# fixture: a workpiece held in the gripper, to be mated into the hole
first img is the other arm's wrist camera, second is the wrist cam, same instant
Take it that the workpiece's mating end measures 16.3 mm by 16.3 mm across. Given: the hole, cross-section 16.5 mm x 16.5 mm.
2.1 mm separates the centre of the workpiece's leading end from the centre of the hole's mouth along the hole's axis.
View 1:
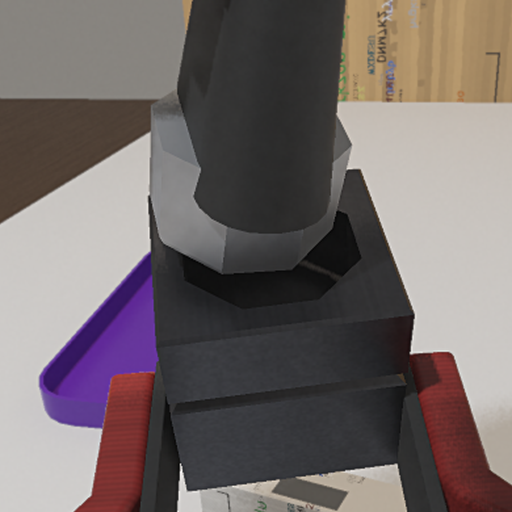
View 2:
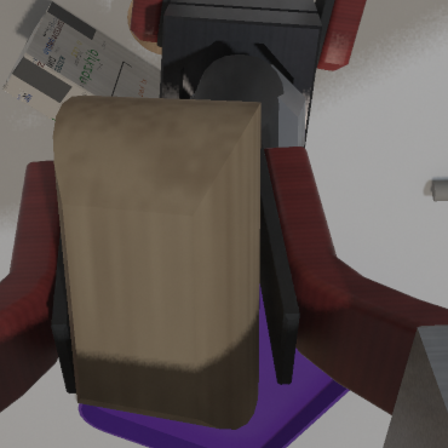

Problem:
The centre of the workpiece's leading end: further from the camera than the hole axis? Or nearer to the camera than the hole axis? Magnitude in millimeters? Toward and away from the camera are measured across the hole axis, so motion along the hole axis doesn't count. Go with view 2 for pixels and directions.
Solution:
further, 2.4 mm
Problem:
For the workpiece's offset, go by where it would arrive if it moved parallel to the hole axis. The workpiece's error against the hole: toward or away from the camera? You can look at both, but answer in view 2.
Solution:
Away
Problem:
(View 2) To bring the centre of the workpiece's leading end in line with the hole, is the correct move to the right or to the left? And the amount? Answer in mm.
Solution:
left, 2.3 mm
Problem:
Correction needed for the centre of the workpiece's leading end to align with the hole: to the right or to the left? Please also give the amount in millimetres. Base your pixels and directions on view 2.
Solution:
left, 2.3 mm
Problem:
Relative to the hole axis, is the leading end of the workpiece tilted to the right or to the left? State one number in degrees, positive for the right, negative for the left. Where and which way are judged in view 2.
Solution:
9.9
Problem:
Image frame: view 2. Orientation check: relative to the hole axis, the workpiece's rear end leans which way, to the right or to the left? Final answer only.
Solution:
left
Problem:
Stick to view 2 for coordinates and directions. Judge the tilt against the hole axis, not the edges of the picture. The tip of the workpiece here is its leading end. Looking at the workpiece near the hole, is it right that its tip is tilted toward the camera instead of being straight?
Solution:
No
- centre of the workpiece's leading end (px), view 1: (239, 217)
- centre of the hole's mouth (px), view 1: (268, 246)
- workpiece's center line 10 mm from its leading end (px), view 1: (251, 123)
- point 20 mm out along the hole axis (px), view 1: (256, 39)
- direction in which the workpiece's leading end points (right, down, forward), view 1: [-0.11, 0.65, 0.76]
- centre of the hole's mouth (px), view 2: (234, 96)
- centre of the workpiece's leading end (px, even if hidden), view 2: (249, 116)
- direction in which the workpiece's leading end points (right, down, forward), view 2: [0.32, -0.35, 0.88]
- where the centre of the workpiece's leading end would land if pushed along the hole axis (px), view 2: (249, 111)
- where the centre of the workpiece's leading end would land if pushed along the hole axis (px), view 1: (240, 234)
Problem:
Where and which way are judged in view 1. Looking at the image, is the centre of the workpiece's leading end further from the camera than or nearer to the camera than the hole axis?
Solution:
further
